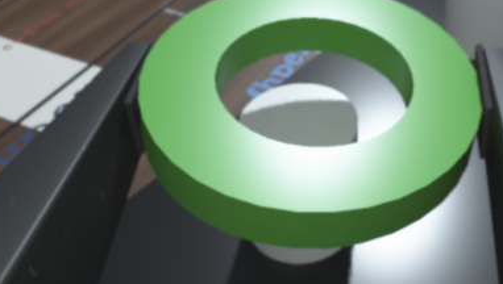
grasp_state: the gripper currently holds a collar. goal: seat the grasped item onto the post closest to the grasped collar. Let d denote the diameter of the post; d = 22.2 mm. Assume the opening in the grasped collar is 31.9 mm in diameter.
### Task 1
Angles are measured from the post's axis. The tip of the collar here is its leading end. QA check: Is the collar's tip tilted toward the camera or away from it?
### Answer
The tip is tilted 2° away from the camera.
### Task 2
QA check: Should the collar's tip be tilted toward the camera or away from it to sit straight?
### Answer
The tip should be tilted 2° toward the camera.
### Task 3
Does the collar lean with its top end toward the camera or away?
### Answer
toward
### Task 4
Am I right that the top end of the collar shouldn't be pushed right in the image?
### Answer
Yes
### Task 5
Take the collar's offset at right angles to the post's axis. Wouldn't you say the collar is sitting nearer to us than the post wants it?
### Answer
Yes
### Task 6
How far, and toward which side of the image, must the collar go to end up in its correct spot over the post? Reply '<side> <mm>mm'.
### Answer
left 2.6mm
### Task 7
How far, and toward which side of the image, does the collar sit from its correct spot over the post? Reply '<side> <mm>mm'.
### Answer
right 2.6mm
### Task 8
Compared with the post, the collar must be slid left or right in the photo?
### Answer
Left
